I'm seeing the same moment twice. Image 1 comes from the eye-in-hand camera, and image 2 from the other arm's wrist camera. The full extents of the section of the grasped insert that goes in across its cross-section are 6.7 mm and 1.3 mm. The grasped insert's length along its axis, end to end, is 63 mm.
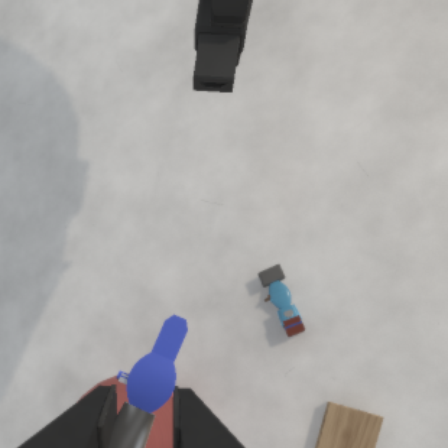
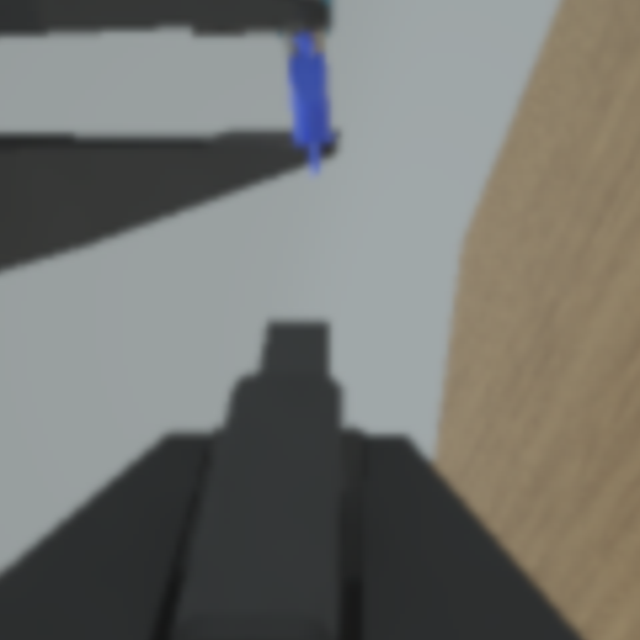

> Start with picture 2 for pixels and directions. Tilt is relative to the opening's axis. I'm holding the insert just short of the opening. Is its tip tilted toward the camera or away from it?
Away from the camera.
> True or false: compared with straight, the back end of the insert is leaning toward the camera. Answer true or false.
true
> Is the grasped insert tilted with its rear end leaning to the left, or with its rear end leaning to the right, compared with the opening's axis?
Left
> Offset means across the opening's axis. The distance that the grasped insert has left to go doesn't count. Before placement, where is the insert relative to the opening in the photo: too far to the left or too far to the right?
It's too far to the left.
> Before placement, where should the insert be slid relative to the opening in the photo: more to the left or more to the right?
It should be slid more to the right.
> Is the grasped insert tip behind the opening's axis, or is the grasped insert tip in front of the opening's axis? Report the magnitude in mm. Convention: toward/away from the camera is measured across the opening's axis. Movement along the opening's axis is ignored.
Behind, 0.2 mm
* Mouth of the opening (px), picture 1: [212, 85]
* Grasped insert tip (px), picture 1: [180, 317]
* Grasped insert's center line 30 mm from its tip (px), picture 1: [134, 421]
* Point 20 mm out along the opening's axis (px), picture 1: [203, 152]
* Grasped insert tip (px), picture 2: [316, 165]
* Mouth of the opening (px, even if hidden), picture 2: [298, 382]
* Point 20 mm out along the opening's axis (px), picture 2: [309, 294]
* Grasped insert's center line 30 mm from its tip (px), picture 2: [307, 64]
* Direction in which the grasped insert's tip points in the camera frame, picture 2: [0.07, 0.61, -0.79]
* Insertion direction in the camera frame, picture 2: [-0.01, 0.38, -0.92]
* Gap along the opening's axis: 67.1 mm
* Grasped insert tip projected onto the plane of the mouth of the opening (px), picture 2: [283, 382]
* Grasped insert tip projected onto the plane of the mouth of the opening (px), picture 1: [213, 81]
